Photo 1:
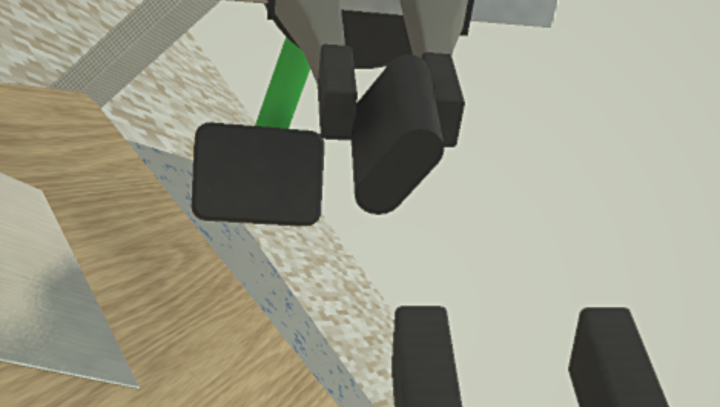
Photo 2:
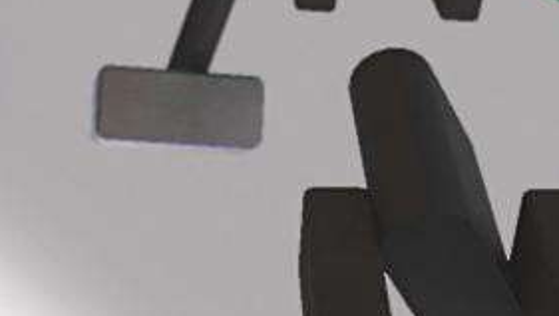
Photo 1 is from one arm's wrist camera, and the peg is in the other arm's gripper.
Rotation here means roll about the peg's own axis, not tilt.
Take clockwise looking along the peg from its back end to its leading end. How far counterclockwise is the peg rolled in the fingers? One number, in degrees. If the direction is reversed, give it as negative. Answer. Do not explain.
30.2
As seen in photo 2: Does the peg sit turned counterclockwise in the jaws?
yes
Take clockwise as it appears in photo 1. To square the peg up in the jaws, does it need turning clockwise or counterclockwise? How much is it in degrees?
counterclockwise, 30.2°
